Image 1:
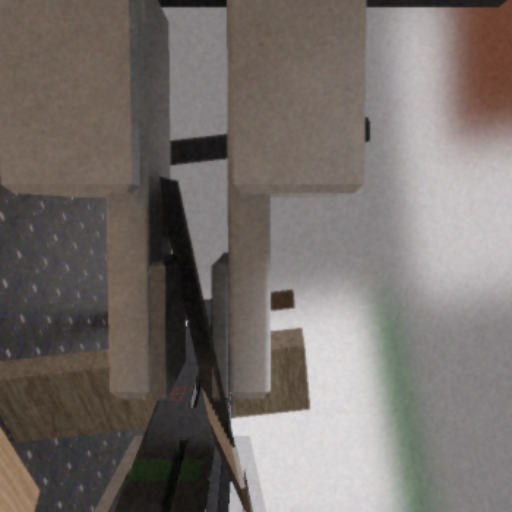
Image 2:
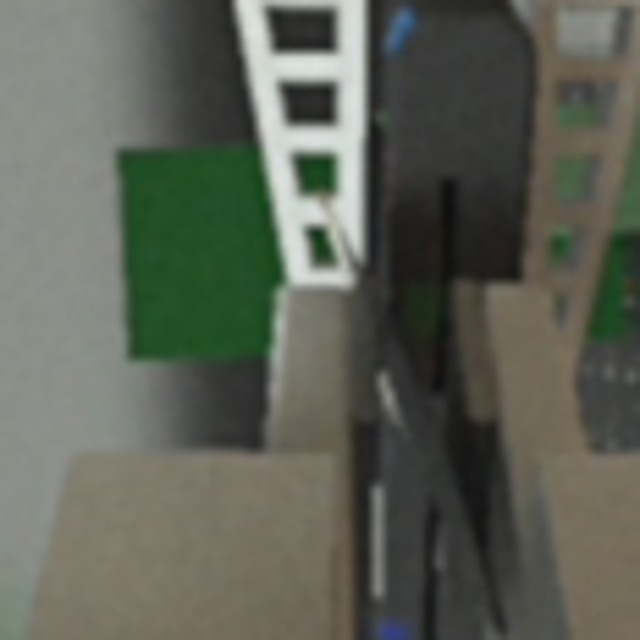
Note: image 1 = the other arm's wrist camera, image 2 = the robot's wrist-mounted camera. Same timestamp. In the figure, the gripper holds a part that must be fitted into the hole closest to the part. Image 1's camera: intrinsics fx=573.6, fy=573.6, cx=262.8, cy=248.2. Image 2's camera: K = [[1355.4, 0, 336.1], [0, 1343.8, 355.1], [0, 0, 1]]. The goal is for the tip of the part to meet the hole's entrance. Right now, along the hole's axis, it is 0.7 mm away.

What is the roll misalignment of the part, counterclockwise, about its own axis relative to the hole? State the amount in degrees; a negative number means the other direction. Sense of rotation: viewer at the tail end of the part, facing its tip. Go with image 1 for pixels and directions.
17

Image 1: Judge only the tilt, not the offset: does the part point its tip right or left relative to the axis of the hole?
right

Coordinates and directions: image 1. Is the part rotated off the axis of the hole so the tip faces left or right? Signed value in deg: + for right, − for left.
10

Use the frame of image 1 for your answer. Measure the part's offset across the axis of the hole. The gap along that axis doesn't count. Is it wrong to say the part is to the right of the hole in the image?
No

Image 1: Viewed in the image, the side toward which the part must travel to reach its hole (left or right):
Left

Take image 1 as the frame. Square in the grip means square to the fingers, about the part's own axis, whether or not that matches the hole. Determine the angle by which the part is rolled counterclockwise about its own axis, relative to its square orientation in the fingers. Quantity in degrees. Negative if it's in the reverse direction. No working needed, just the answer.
17
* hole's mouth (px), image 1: (173, 476)
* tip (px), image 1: (230, 473)
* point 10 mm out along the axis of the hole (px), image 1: (171, 415)
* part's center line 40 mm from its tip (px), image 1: (172, 211)
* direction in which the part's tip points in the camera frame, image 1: [0.18, 0.96, 0.21]
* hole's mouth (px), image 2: (445, 291)
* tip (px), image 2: (352, 291)
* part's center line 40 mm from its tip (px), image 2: (467, 532)
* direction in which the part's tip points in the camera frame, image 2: [-0.18, -0.44, 0.88]
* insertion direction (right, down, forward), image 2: [0.01, -0.44, 0.90]
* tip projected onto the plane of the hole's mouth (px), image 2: (352, 288)
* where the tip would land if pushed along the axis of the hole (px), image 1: (230, 477)
